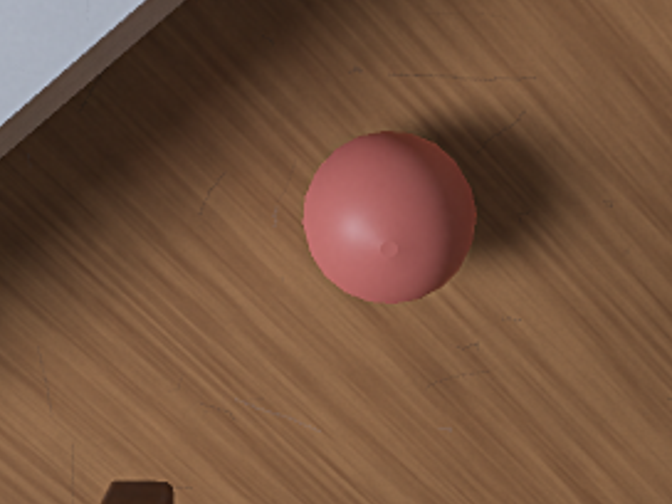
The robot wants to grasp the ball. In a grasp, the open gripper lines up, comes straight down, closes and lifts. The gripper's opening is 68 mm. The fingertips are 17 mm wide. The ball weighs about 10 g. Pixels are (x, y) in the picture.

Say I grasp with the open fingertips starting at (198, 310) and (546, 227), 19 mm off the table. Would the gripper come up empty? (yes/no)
no
